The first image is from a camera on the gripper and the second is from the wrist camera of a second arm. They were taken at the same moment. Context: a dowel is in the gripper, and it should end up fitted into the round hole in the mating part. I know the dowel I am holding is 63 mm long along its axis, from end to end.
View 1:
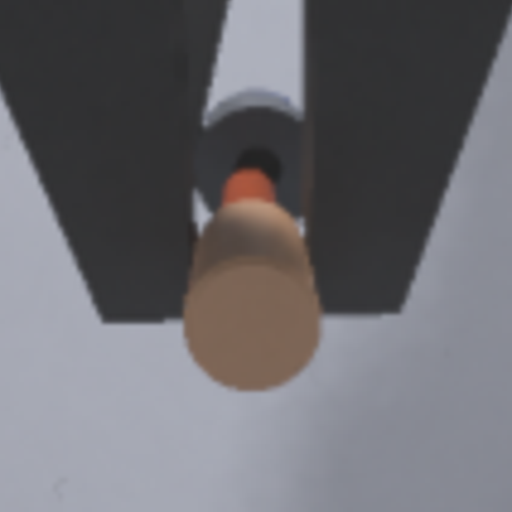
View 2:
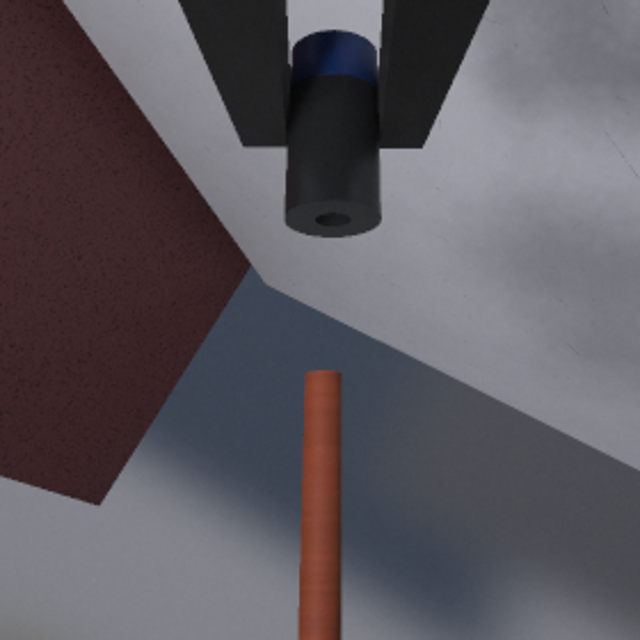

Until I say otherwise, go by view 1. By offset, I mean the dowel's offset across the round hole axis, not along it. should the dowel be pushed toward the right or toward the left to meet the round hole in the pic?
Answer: toward the right
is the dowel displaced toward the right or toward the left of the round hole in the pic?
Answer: toward the left
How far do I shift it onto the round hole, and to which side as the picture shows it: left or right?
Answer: 1 mm to the right
